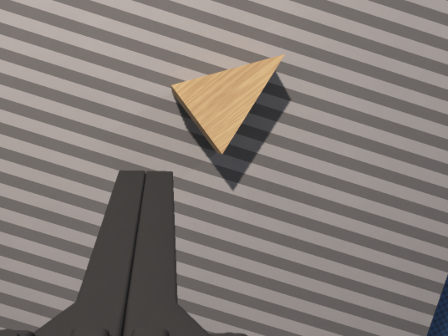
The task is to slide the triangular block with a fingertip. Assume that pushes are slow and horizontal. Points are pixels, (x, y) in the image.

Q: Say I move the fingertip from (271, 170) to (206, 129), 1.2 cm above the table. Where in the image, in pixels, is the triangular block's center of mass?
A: (223, 100)

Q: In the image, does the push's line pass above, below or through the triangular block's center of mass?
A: Below it

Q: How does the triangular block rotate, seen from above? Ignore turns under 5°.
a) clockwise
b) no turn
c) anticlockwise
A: a
